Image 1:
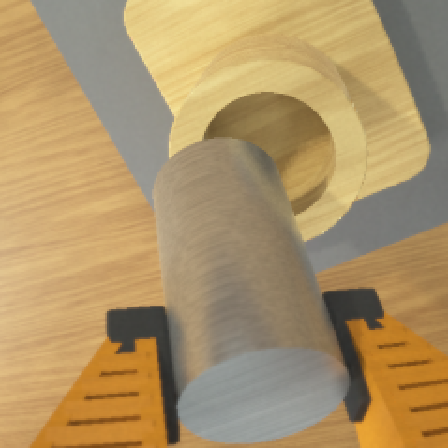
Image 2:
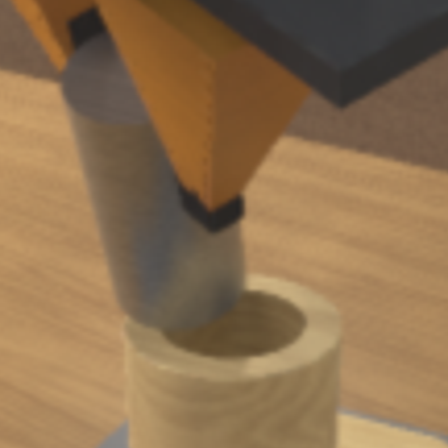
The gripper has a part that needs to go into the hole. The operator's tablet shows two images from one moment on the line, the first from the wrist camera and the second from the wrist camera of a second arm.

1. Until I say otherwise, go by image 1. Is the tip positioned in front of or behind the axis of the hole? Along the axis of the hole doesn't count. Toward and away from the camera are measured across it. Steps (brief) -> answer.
Image 1: tip at [217, 191], hole at [267, 158]
Image 2: tip at [179, 278], hole at [232, 321]
Let g be the gap along the axis, d the offset away from image 1's camera, and s the offset to the right in image 1
s ≈ -9.2 mm
In image 1 it looks 7.7 mm out along the axis: 0.32 g + 0.94 d + 0.1 s = 7.7
In image 2 it looks 8.6 mm out along the axis: 0.88 g - 0.22 d - 0.42 s = 8.6
Solving: g = 7.1 mm, d = 6.8 mm
=> Behind
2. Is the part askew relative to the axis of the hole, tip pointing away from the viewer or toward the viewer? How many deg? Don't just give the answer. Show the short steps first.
Tip at [217, 191]
50 mm back along its center line: [263, 395]
If it were straight, that would be at [181, 326]
The difference has a component of 68.5 px away from the viewer
At about 5.46 px/mm, that's 68.5 / 5.46 = 12.5 mm
Its back end leans asin(12.5 / 50) = 14° that way, so its tip points toward the viewer
=> Toward, 14°
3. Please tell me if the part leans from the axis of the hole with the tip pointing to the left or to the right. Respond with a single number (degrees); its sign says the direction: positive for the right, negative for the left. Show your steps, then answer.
Tip at [217, 191]
50 mm back along its center line: [263, 395]
If it were straight, that would be at [181, 326]
The difference has a component of 95.4 px to the right
At about 6.92 px/mm, that's 95.4 / 6.92 = 13.8 mm
Its back end leans asin(13.8 / 50) = 16° that way, so its tip points to the left
=> -16
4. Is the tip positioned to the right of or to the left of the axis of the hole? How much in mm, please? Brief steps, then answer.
Tip at [217, 191], hole at [267, 158]
Gap along the axis ≈ 7.0 mm
Pushed straight in, it lands at [220, 179]
Its miss has a component of 42.7 px to the left
Scale that way ≈ 4.65 px/mm
Offset = 42.7 / 4.65 = 9.2 mm
=> Left, 9.2 mm
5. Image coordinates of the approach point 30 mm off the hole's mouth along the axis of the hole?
[263, 214]
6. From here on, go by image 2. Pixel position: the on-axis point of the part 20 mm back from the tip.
[165, 206]
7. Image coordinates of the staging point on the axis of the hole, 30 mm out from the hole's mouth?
[231, 178]
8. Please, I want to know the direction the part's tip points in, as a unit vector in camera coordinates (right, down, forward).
[0.16, 0.61, 0.77]
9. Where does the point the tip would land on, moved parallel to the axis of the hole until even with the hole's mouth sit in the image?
[180, 310]
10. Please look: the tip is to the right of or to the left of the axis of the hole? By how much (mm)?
Left, 10.2 mm
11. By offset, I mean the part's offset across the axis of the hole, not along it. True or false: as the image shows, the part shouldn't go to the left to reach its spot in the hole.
True
